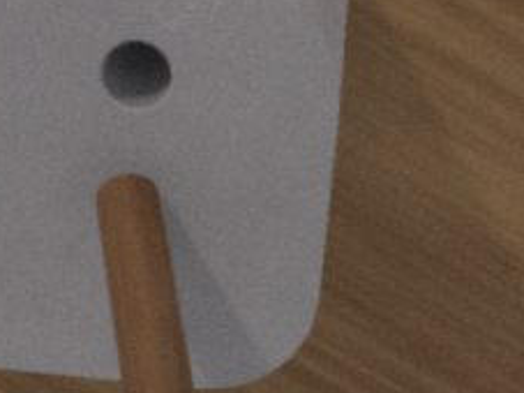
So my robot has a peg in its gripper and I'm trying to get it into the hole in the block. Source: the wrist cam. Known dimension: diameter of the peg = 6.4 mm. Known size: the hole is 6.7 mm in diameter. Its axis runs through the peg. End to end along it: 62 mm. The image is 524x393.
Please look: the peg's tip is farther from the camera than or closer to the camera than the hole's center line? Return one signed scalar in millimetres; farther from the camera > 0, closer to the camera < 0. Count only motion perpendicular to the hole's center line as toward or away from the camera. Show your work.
Tip at x=127, y=199, hole at x=136, y=75
Gap along the axis ≈ 1.3 mm
Pushed straight in, it lands at x=129, y=194
Its miss has a component of 114.3 px farther from the camera
Scale that way ≈ 9.6 px/mm
Offset = 114.3 / 9.6 = 11.9 mm
Answer: 11.9

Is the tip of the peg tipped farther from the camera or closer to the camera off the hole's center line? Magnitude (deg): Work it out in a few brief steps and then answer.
Tip at x=127, y=199
20 mm back along its center line: x=150, y=338
If it were straight, that would be at x=101, y=283
The difference has a component of 43.4 px farther from the camera
At about 9.93 px/mm, that's 43.4 / 9.93 = 4.4 mm
Its tail end leans asin(4.4 / 20) = 13° that way, so its tip points closer to the camera
Answer: 13° closer

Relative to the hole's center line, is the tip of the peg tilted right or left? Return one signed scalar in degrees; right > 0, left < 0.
-17
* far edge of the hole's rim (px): x=126, y=107
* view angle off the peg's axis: 40°
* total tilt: 21°
